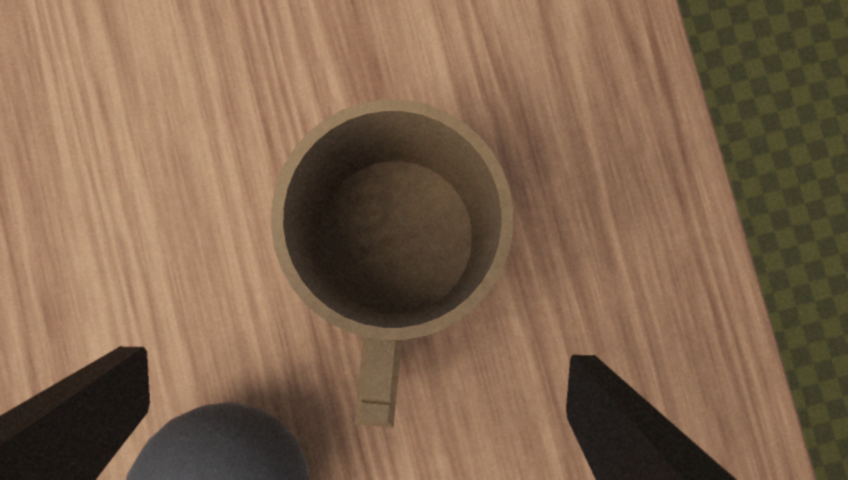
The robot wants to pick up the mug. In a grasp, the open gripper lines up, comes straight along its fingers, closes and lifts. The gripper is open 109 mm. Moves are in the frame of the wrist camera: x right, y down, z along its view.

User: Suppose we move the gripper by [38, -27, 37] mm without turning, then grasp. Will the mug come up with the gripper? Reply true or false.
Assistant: false

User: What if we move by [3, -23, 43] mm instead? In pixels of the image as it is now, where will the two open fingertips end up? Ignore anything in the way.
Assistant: [218, 278] and [545, 285]

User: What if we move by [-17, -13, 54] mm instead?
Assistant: [170, 303] and [482, 310]

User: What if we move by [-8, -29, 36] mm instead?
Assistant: [175, 260] and [516, 268]
